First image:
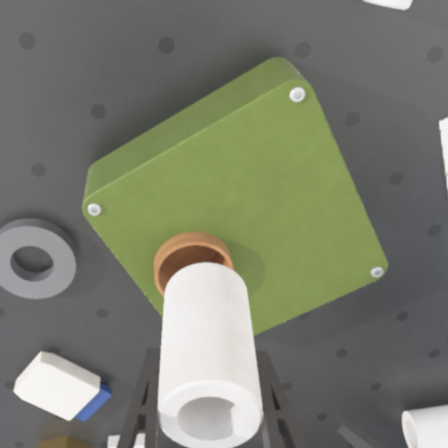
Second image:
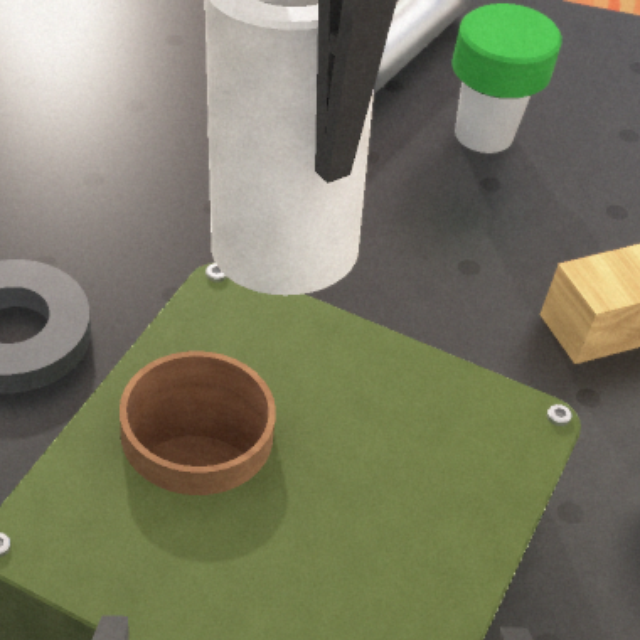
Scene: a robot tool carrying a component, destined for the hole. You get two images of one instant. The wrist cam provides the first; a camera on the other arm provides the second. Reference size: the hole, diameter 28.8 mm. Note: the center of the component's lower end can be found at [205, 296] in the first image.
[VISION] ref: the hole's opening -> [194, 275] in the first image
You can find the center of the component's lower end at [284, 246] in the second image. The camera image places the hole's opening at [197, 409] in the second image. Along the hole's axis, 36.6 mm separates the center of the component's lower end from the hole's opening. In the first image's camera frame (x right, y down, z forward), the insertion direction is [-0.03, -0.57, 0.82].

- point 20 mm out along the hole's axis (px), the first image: [198, 306]
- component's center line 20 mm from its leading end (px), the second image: [287, 152]
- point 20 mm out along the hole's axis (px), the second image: [199, 342]
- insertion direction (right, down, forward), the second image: [-0.03, 0.60, 0.80]
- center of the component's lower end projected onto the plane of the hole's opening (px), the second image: [270, 377]
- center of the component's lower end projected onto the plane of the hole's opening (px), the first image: [195, 238]
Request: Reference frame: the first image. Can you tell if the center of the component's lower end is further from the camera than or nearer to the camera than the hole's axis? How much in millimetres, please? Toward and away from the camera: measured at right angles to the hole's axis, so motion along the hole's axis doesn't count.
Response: nearer, 17.2 mm
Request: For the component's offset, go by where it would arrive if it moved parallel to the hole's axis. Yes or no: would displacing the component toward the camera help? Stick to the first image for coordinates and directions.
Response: No
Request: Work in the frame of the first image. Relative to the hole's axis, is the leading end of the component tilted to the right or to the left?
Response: right
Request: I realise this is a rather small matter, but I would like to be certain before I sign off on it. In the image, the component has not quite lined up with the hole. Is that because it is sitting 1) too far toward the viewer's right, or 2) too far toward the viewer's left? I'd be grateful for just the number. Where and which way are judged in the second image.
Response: 1
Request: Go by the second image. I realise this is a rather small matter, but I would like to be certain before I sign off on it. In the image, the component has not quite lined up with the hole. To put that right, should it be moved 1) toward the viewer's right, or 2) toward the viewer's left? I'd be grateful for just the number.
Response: 2
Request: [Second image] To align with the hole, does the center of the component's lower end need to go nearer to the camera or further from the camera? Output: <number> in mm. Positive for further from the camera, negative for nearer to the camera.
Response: -9.7
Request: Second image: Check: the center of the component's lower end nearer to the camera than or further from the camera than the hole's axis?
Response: further
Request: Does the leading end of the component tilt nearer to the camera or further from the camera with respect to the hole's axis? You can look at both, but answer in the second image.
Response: nearer
